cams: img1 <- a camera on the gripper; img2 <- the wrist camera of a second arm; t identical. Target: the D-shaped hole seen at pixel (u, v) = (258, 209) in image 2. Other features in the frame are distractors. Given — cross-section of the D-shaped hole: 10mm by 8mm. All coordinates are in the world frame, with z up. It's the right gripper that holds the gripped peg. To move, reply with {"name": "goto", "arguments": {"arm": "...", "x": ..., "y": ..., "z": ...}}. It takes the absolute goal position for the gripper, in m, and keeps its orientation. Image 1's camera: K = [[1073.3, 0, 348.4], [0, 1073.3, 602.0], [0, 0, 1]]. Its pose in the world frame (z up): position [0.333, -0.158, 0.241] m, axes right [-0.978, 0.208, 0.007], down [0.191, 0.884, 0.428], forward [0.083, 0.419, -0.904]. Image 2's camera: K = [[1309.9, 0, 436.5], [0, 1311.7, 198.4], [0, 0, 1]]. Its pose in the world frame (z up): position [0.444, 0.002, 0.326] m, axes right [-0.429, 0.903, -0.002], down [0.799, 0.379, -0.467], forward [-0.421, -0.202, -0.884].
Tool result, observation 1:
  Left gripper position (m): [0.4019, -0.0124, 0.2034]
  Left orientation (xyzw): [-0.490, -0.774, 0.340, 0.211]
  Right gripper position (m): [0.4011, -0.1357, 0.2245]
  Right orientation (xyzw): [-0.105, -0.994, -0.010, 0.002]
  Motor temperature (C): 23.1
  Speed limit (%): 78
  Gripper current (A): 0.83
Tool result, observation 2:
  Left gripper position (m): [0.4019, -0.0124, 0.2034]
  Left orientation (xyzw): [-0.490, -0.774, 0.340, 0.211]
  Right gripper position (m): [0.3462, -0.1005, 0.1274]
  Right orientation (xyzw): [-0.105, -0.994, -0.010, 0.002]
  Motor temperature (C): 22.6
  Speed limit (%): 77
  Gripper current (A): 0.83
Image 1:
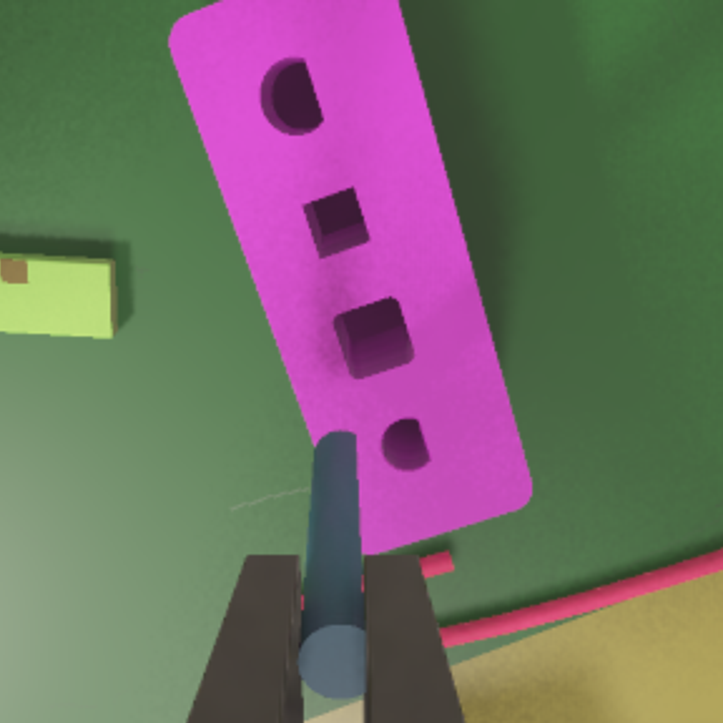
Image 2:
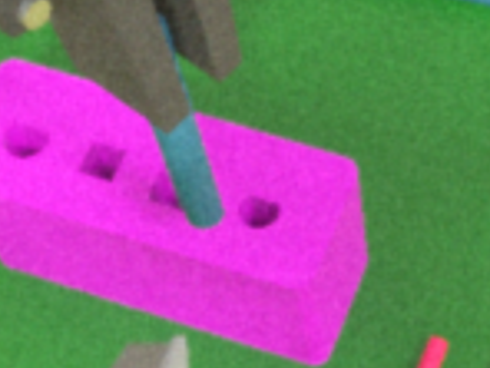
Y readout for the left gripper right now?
-0.0124

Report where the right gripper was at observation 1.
[0.4011, -0.1357, 0.2245]
